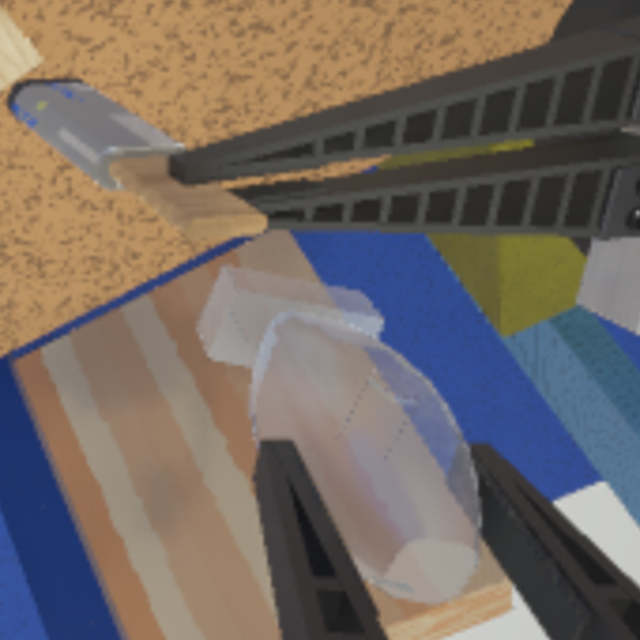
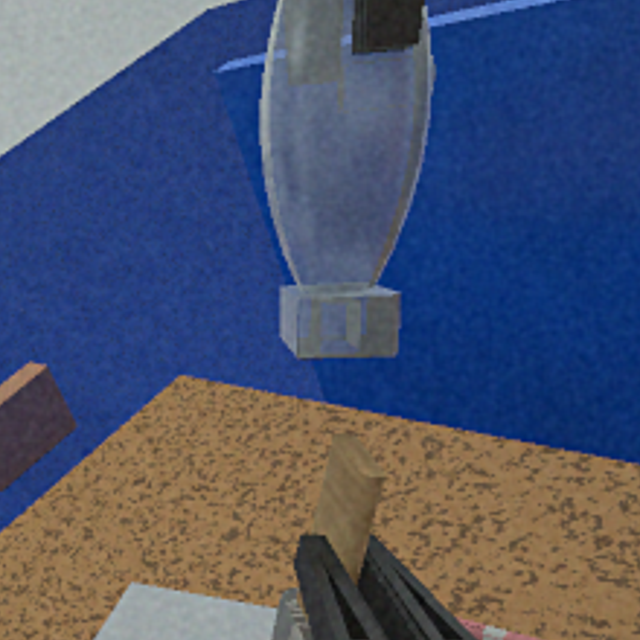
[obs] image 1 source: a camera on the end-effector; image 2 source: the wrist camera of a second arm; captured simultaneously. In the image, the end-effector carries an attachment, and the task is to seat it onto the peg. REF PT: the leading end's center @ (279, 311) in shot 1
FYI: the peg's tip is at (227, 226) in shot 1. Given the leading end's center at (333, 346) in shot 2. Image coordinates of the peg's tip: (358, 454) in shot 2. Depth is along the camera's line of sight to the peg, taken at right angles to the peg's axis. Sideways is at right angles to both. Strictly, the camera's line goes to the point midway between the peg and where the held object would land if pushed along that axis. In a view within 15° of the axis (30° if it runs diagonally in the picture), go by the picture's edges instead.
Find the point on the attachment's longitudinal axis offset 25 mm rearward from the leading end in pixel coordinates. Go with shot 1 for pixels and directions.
(328, 395)

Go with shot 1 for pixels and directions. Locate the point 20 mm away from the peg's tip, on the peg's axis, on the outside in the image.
(287, 269)

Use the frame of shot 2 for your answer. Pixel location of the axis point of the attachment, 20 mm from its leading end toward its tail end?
(337, 216)

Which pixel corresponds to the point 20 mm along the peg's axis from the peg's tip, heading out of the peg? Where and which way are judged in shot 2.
(385, 342)

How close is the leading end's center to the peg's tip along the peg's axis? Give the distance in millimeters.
19.4 mm

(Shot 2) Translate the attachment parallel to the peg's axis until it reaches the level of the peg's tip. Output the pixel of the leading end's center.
(310, 454)

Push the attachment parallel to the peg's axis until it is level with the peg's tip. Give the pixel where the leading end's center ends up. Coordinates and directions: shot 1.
(222, 267)

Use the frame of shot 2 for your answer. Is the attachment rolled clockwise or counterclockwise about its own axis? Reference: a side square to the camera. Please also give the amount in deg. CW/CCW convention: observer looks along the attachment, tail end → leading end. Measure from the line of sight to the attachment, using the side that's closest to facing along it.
9 degrees counterclockwise

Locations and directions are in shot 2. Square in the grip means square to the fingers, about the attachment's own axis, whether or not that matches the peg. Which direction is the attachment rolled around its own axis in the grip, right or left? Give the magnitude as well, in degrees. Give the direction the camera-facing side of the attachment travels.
12 degrees left

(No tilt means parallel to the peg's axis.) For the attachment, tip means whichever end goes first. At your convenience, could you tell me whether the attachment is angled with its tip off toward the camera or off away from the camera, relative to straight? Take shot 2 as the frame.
Toward

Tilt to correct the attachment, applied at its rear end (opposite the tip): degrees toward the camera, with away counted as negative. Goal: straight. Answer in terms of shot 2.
11°

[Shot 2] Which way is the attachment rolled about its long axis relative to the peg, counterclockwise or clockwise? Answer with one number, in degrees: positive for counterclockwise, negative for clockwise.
-12

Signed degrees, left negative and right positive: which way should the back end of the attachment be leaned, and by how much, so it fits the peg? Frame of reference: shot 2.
+10°

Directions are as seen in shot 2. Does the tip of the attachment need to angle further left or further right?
Further left

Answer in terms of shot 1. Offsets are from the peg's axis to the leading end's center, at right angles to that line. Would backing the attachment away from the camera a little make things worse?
Yes

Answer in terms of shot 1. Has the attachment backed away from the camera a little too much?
Yes

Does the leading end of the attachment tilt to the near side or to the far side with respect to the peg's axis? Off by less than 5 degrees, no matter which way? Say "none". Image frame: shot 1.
far side
